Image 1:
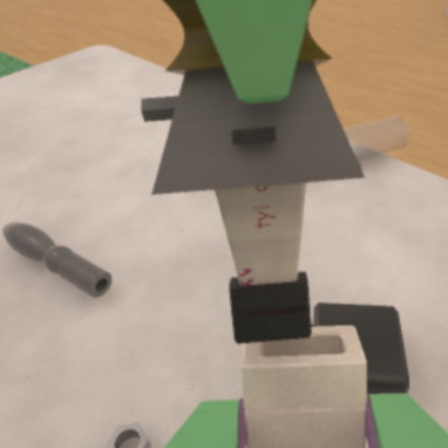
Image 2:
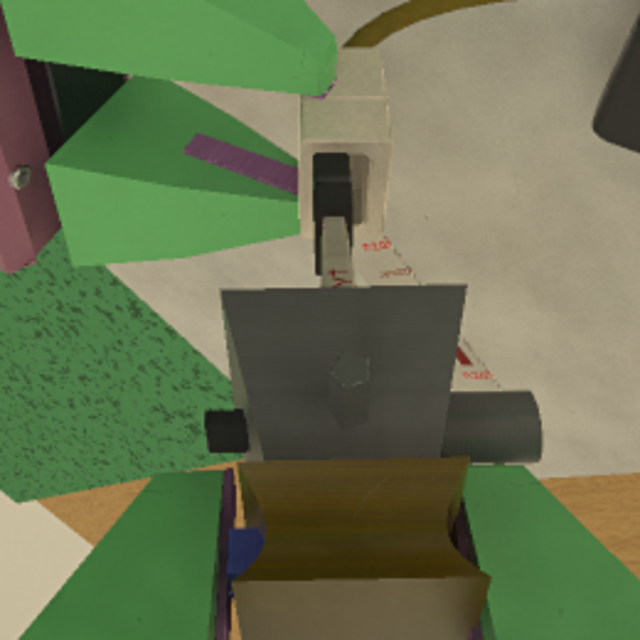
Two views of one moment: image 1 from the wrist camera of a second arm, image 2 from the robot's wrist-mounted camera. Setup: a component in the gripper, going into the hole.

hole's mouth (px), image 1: [301, 343]
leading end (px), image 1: [273, 334]
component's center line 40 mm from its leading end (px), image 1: [255, 129]
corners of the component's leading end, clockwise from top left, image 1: [237, 330], [307, 324], [310, 338], [236, 344]
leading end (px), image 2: [330, 186]
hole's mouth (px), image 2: [344, 193]
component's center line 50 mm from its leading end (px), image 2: [350, 514]
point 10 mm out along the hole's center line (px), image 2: [347, 241]
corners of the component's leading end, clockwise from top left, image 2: [313, 153], [347, 152], [346, 217], [313, 218]
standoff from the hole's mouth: 4 mm
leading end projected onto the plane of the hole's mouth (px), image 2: [329, 168]
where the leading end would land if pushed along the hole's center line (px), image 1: [273, 352]
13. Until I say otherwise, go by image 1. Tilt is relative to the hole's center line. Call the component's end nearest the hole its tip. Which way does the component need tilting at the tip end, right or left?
Left
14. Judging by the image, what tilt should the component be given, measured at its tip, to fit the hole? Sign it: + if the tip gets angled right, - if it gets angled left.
-2.2°
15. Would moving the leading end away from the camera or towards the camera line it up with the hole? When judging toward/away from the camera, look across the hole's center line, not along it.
away
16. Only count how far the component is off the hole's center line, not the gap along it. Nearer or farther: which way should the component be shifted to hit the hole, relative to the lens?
Farther
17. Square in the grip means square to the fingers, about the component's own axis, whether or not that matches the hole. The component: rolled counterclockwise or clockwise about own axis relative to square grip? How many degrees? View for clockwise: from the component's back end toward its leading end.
0.0 degrees
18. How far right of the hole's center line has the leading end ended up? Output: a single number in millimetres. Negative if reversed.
-6
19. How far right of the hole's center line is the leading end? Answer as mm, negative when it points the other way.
-6
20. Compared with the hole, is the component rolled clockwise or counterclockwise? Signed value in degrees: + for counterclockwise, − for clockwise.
+1.6
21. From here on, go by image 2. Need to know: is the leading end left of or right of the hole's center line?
left
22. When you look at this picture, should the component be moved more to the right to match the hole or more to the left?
right
